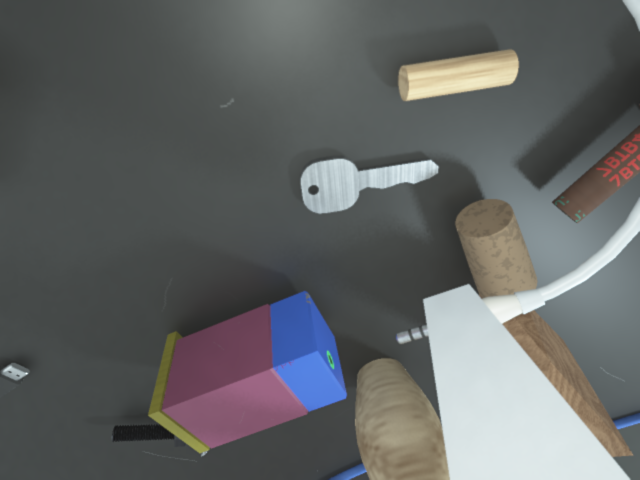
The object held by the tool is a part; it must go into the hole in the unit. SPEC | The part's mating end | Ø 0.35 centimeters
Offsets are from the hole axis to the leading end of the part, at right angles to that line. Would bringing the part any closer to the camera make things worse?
Yes
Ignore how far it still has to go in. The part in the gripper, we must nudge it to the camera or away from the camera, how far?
Away from the camera, 26.1 mm.
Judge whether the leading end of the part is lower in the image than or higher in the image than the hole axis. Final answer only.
Lower
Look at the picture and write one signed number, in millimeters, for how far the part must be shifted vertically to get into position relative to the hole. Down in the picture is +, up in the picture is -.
-1.3 mm
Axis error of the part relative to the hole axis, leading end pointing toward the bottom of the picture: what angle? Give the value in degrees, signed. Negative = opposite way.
-4
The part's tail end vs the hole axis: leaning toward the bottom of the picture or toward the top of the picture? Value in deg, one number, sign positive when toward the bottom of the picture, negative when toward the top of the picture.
4
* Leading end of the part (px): [397, 339]
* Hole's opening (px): [330, 359]
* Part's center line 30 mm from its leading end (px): [494, 310]
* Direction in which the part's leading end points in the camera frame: [-0.88, 0.36, 0.30]
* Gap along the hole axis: 27.6 mm
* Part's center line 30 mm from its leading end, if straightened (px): [489, 304]
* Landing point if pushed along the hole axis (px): [316, 368]
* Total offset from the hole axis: 26.1 mm
